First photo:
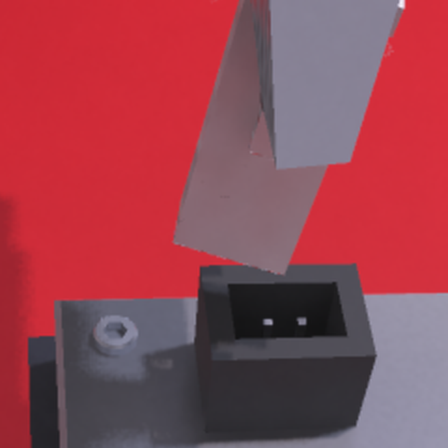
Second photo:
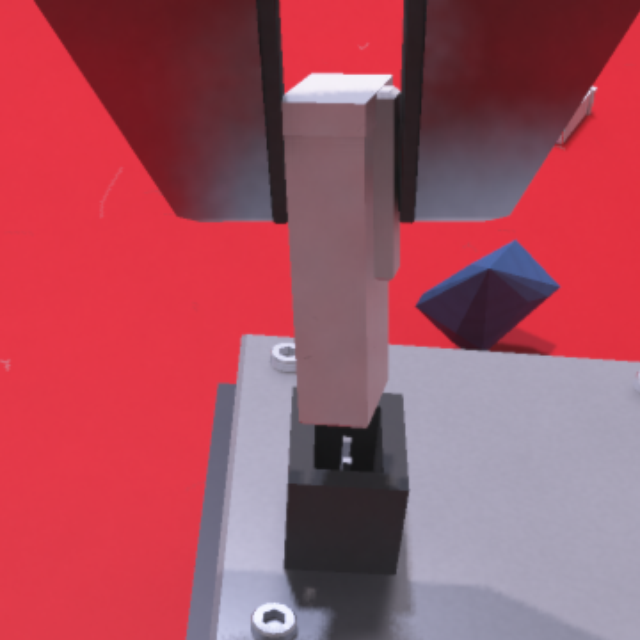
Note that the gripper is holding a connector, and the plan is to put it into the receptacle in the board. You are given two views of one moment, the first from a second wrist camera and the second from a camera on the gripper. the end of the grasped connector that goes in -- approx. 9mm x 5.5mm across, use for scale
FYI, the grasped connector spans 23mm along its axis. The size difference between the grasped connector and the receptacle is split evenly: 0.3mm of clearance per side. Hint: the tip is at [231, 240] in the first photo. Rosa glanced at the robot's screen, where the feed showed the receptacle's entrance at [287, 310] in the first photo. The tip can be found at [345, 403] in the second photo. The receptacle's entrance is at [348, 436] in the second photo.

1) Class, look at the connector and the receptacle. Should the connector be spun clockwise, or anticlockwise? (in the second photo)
anticlockwise
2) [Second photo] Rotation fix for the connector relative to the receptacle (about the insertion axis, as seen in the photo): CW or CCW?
CCW
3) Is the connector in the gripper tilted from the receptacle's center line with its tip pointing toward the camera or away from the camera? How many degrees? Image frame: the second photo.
Toward, 11.4 deg
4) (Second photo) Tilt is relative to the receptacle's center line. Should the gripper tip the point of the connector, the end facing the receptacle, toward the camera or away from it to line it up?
Away from it
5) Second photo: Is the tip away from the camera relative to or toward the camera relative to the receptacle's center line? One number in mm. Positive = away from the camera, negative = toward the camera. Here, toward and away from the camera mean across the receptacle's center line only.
-5.4
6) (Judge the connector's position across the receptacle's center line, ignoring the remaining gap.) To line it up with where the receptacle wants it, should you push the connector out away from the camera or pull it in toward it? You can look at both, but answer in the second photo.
Push out
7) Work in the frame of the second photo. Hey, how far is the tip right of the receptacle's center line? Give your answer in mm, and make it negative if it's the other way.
-0.6
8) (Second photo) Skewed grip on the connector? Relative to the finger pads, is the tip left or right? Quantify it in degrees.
Right, 0.9 deg
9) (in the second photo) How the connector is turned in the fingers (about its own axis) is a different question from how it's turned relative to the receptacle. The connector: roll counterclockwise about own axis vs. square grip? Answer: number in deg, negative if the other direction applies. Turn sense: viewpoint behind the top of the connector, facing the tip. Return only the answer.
-12.1
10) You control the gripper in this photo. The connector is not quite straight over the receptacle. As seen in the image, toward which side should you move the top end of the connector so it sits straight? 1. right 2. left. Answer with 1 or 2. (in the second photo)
1
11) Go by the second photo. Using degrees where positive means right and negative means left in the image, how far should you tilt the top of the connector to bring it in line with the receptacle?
6.6°
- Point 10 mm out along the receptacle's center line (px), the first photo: [302, 224]
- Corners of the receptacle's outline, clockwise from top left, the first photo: [227, 284], [336, 282], [347, 336], [235, 339]
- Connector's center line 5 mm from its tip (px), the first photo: [248, 189]
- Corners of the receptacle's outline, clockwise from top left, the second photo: [315, 402], [380, 406], [383, 473], [313, 468]
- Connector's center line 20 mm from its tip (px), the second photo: [338, 138]
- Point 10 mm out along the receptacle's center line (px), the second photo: [358, 339]
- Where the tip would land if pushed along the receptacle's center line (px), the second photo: [338, 474]
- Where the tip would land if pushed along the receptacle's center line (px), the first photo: [224, 303]
